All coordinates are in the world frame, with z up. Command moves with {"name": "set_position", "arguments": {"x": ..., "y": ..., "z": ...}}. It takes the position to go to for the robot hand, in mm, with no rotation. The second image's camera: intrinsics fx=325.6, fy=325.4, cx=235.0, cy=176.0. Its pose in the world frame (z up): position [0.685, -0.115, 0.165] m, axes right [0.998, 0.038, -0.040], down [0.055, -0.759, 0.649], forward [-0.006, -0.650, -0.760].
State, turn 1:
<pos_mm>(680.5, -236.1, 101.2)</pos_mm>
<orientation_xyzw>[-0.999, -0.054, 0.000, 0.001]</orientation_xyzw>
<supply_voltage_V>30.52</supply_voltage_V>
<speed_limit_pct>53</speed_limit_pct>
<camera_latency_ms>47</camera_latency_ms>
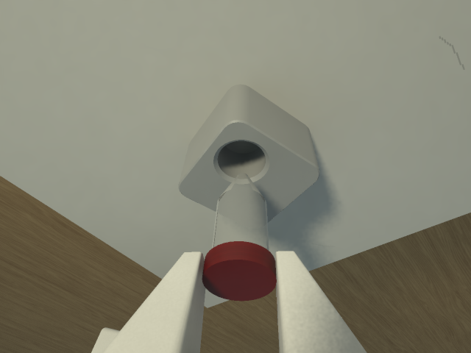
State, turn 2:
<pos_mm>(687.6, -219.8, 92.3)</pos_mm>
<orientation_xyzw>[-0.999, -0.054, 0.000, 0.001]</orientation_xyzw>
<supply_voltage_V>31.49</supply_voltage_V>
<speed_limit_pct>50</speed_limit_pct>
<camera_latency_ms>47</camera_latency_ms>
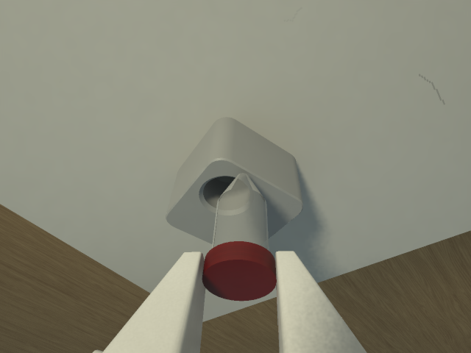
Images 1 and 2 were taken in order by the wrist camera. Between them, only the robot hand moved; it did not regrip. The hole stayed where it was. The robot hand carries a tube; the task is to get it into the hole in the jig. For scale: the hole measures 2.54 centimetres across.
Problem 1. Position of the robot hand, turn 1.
(680.5, -236.1, 101.2)
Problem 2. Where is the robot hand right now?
(687.6, -219.8, 92.3)
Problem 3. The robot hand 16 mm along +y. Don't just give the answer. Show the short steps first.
Now at (687.6, -219.8, 92.3)
Move by (0.0, 16.0, 0.0)
x: 687.6 + 0.0 = 687.6
y: -219.8 + 16.0 = -203.8
z: 92.3 + 0.0 = 92.3
So: {"name": "set_position", "arguments": {"x": 687.6, "y": -203.8, "z": 92.3}}
